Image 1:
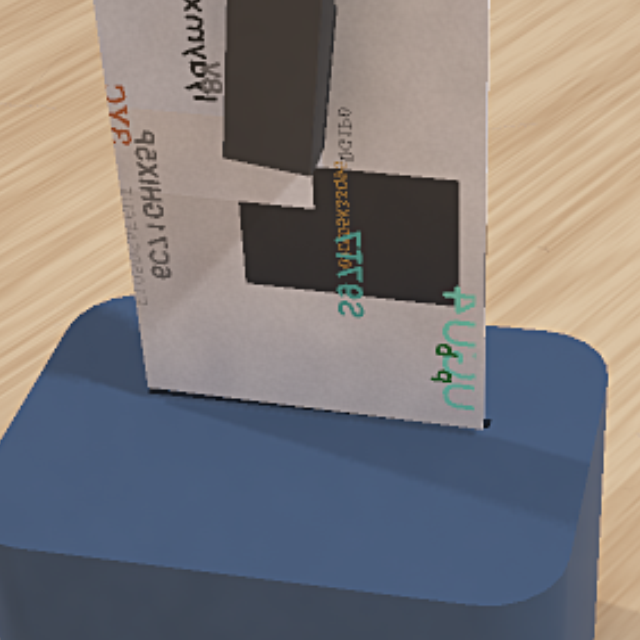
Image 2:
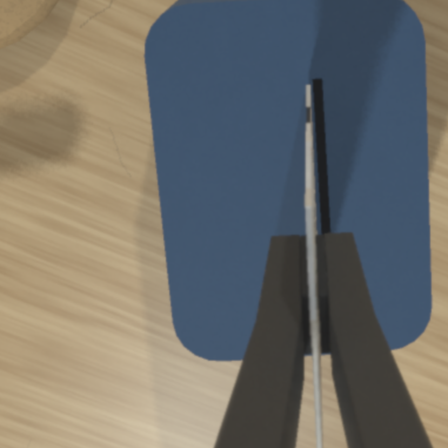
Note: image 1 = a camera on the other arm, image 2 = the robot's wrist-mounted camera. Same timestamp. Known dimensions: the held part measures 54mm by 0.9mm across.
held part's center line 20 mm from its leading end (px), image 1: x=305, y=300
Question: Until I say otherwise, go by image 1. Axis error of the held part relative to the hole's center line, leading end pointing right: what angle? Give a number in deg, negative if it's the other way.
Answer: -1
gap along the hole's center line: 1.8 mm
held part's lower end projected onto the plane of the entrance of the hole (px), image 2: x=313, y=192
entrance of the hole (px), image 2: x=323, y=190
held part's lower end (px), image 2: x=313, y=194
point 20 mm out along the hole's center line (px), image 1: x=307, y=299
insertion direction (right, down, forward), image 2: [-0.04, -0.27, 0.96]
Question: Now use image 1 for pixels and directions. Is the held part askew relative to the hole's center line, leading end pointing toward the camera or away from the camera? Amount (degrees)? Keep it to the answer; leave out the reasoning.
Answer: 1° away
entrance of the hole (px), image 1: x=316, y=406
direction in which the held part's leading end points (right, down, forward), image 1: [0.04, 0.74, 0.67]
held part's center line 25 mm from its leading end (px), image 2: x=313, y=231
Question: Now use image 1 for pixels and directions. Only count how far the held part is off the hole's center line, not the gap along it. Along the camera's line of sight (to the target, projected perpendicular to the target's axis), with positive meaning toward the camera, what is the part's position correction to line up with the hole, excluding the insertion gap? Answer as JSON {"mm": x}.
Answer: {"mm": -2.6}
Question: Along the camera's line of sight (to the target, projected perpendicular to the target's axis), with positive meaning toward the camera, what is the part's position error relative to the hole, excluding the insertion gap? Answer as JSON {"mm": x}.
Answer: {"mm": 2.6}
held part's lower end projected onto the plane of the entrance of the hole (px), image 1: x=313, y=416
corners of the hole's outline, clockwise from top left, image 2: x=312, y=78, x=322, y=78, x=334, y=295, x=324, y=295
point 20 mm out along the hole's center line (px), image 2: x=325, y=217
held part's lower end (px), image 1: x=312, y=407
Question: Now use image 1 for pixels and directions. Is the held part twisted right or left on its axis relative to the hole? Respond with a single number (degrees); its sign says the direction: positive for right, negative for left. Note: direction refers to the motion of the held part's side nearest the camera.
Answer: -1
